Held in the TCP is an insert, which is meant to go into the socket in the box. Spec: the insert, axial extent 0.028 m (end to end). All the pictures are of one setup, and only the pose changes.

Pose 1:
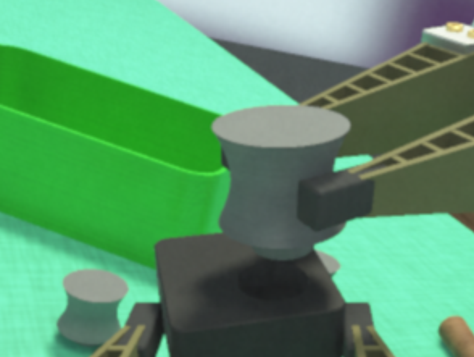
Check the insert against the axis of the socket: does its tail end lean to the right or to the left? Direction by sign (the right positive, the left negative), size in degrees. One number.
-1.6
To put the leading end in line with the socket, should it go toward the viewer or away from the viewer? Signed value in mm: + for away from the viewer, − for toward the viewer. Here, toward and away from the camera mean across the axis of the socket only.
-2
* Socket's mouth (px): [273, 280]

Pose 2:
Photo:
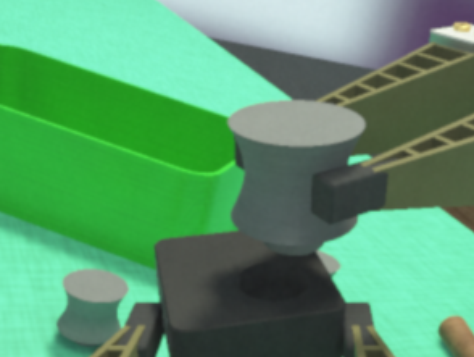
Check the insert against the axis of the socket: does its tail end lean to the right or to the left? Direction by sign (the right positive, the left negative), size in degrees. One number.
0.0
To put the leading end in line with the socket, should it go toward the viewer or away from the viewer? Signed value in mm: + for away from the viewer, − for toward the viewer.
-3
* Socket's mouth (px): [273, 280]

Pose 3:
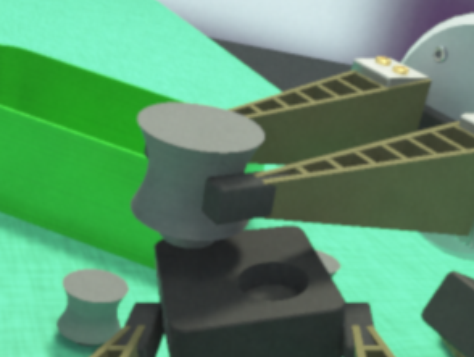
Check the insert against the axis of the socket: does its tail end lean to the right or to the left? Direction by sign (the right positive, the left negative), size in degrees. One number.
+9.7
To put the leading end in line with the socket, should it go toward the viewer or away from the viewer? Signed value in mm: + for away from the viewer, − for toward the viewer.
-16
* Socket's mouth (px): [273, 280]

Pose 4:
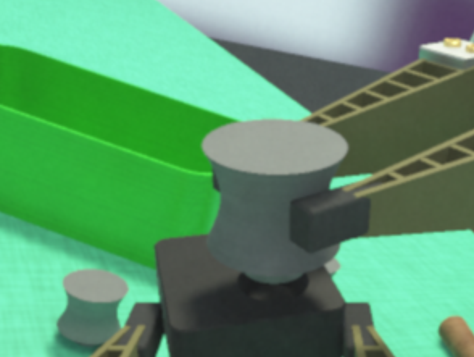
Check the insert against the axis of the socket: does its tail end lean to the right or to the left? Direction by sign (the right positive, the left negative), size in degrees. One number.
+0.2
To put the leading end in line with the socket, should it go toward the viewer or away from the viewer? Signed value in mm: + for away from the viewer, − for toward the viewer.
+5
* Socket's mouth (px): [273, 280]

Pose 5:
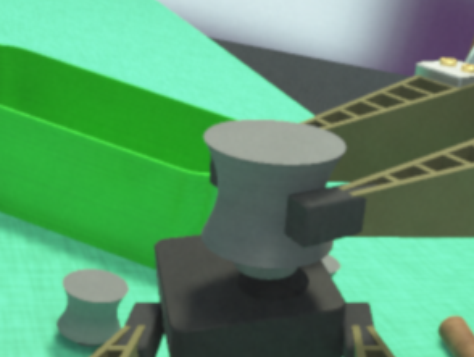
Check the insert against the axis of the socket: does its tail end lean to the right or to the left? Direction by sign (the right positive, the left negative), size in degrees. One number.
+3.8
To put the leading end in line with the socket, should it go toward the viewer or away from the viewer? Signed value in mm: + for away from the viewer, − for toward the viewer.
+4
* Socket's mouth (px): [273, 280]

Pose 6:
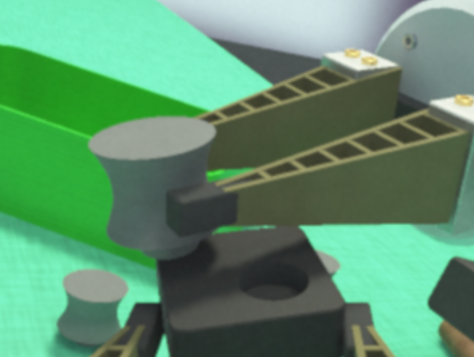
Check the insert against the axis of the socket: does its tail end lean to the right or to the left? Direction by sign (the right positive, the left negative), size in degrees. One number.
-4.0
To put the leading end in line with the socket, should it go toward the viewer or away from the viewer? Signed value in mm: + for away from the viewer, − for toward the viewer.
-17
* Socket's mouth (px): [273, 280]

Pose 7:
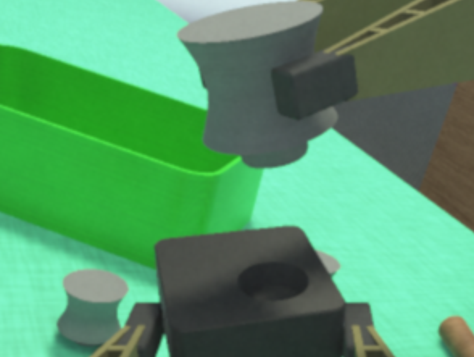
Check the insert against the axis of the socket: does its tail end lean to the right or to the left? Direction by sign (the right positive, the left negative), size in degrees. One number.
-10.7
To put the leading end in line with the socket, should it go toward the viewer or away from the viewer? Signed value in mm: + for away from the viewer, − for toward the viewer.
-3
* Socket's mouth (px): [273, 280]

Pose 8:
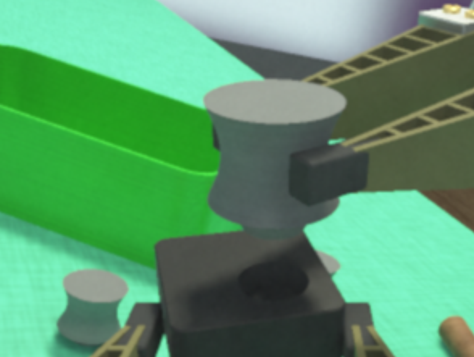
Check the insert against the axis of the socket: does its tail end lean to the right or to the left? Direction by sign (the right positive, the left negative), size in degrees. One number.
0.0
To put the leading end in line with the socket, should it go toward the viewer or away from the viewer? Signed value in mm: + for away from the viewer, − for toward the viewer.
0
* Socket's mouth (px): [273, 280]
